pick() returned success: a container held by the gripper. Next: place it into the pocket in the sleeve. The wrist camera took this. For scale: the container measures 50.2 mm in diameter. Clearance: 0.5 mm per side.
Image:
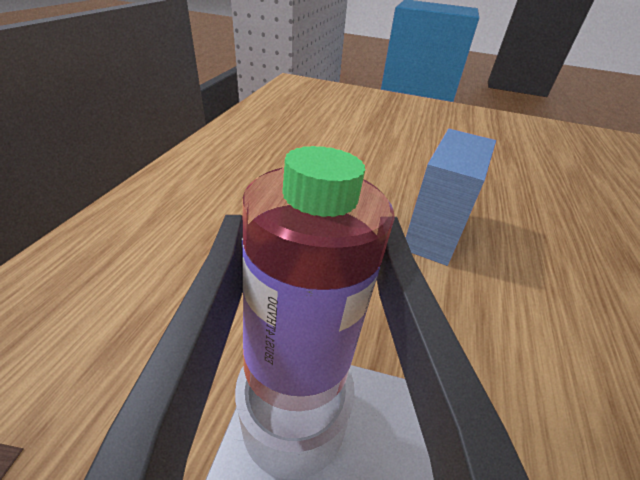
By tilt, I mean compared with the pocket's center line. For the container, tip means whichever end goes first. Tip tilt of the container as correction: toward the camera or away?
As correction, the tip should be tilted 5° away from the camera.
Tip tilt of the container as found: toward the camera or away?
As found, the tip is tilted 5° toward the camera.
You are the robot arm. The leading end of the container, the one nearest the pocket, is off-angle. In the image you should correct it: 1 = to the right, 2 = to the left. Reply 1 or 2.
1
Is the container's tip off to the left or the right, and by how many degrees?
The left, 3°
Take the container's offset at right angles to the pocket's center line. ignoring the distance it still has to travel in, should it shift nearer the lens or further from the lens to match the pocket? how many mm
further from the lens, 3.7 mm
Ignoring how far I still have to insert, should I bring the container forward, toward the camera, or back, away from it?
I should bring it back.
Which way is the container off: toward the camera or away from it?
Toward the camera, 3.7 mm.
